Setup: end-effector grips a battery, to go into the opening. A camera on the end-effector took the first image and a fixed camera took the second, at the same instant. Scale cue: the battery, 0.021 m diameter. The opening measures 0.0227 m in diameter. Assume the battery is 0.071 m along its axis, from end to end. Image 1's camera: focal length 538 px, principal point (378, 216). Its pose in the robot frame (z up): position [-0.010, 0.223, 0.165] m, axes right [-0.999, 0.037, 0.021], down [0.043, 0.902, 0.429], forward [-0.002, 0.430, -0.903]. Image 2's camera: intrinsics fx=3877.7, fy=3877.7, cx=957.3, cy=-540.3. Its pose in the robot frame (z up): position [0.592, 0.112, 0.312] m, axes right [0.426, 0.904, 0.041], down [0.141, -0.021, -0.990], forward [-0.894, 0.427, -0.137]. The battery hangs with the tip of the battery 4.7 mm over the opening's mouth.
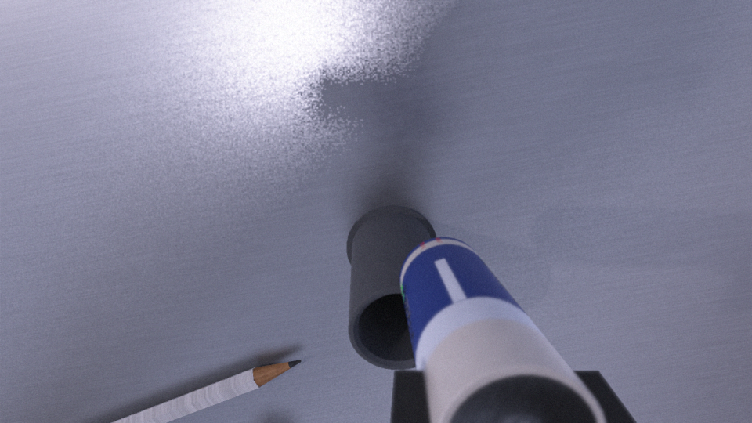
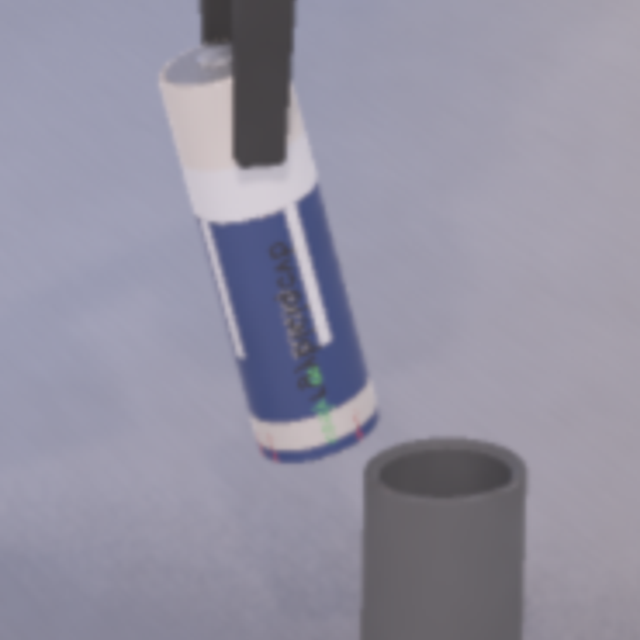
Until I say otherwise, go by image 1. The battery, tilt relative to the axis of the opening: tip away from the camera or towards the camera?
away
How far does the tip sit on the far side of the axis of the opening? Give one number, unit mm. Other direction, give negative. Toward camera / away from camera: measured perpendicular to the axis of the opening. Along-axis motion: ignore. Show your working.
Image 1: tip at (442, 278), opening at (399, 330)
Image 2: tip at (320, 433), opening at (445, 468)
Let g be the gap along the axis, d the offset away from image 1's camera, and s the offset to the right in image 1
s ≈ 12.9 mm
In image 1 it looks -11.8 mm out along the axis: 0.61 g + 0.79 d - 0.06 s = -11.8
In image 2 it looks 5.9 mm out along the axis: 0.92 g + 0.16 d + 0.35 s = 5.9
Solving: g = 4.5 mm, d = -17.5 mm
Answer: -17.5
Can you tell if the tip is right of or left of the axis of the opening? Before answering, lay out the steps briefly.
Tip at (442, 278), opening at (399, 330)
Gap along the axis ≈ 4.7 mm
Pushed straight in, it lands at (439, 268)
Its miss has a component of 49.4 px right
Scale that way ≈ 3.81 px/mm
Offset = 49.4 / 3.81 = 13.0 mm
Answer: right
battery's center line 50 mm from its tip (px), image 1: (485, 371)
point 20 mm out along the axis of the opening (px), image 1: (404, 383)
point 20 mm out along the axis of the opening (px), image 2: (448, 356)
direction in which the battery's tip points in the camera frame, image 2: [0.20, 0.95, 0.24]
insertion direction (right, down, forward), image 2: [-0.04, 0.99, 0.14]
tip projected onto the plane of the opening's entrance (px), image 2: (319, 459)
